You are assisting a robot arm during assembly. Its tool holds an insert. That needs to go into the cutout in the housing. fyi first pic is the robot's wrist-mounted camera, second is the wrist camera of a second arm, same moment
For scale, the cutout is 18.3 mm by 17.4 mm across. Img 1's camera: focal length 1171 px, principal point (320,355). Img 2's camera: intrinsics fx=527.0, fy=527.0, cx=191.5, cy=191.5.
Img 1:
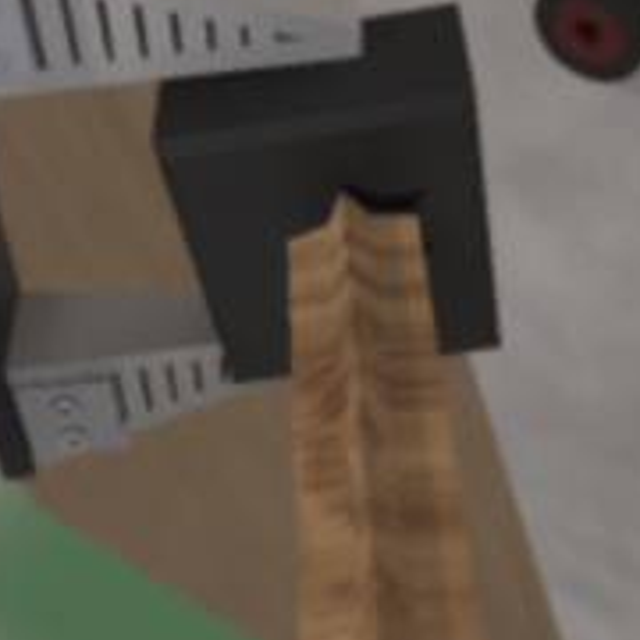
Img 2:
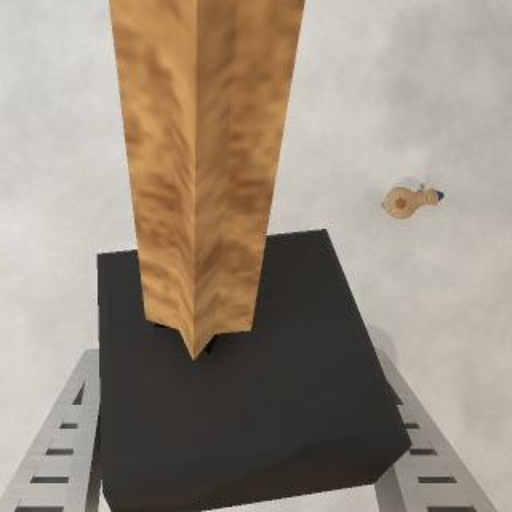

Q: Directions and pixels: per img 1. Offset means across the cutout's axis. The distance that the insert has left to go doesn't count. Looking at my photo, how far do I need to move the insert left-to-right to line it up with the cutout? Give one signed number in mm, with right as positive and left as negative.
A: +2.8 mm
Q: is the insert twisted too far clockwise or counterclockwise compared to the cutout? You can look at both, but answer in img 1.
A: clockwise
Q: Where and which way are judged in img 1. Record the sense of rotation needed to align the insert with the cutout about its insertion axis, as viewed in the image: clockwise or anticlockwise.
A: anticlockwise
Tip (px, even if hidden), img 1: (356,239)
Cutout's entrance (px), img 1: (375,228)
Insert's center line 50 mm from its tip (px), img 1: (383,534)
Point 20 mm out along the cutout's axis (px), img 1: (383,327)
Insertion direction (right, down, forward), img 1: [-0.01, -0.71, 0.71]
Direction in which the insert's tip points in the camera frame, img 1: [-0.04, -0.71, 0.71]
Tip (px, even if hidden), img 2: (199,312)
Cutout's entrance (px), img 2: (201,306)
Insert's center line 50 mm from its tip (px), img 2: (205,62)
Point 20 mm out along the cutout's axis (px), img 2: (203,238)
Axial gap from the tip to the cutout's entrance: 2.6 mm
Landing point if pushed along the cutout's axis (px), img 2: (199,320)
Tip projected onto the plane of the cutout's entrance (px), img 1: (355,227)
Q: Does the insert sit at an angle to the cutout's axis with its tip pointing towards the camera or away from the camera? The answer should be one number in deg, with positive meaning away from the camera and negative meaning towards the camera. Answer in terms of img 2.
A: -1
